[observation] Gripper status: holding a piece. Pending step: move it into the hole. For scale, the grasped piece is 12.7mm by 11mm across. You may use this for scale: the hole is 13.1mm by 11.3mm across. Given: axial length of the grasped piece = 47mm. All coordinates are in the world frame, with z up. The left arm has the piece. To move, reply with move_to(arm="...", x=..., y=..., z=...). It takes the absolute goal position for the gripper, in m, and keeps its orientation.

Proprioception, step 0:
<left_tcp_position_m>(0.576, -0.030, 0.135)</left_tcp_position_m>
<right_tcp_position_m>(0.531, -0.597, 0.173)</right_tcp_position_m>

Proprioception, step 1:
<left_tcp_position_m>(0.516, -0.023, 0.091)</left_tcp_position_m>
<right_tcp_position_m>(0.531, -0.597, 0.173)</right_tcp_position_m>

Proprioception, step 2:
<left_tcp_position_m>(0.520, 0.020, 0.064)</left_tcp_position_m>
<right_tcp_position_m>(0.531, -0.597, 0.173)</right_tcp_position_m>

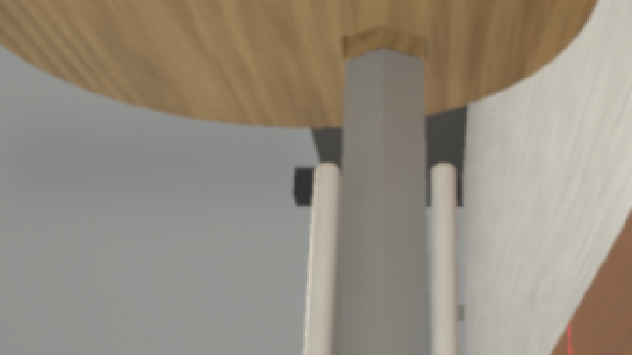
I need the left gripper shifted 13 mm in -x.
move_to(arm="left", x=0.507, y=0.020, z=0.064)
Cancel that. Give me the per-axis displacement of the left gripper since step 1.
(0.004, 0.043, -0.027)
